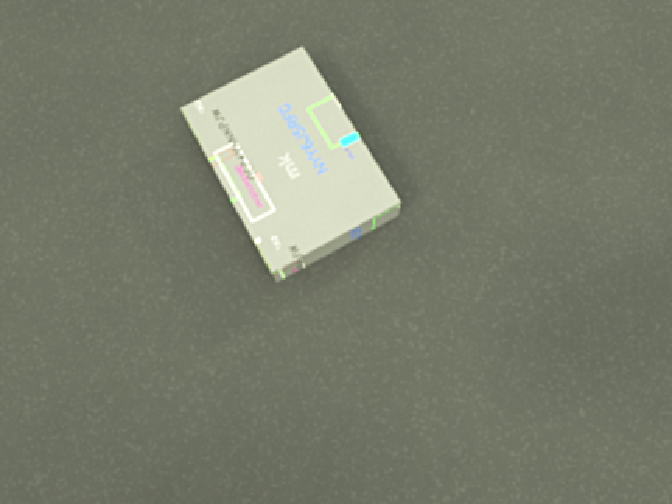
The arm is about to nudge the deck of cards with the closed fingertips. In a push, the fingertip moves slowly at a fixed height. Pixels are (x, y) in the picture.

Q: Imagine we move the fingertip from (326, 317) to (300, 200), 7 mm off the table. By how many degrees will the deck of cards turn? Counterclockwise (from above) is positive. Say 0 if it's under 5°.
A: 0
